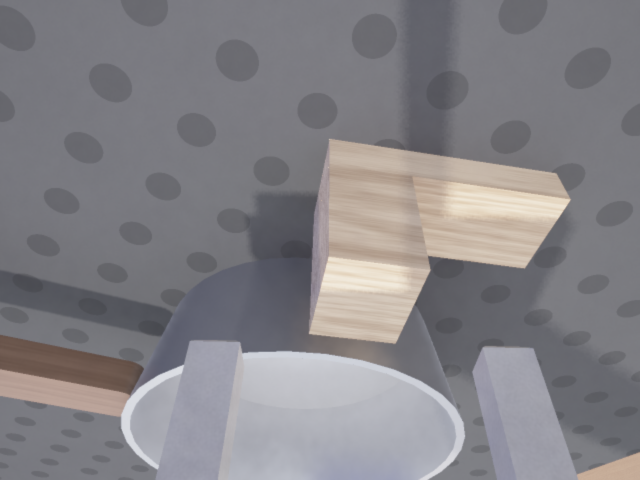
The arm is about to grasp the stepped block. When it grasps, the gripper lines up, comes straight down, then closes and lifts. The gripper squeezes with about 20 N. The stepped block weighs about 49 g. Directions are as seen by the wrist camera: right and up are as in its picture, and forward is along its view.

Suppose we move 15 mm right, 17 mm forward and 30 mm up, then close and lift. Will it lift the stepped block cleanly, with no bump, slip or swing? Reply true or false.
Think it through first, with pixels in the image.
Open fingertips: (303, 237) and (508, 241)
Their height above the table: 39 mm
Way in: clear.
The fingers overlap it by 17 mm from their tips.
Width at the pads: 29 mm
Once gripped, the pads press on it about 5° from head-on.
Weight: about 49 g
Center of mass: (401, 227), 17 mm horizontally from the middle of where it's gripped
The pads can hold that.
Answer: true

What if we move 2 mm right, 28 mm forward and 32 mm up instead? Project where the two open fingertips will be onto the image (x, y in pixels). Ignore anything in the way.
(263, 232) and (455, 235)

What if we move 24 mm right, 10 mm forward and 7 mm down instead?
(334, 367) and (552, 372)
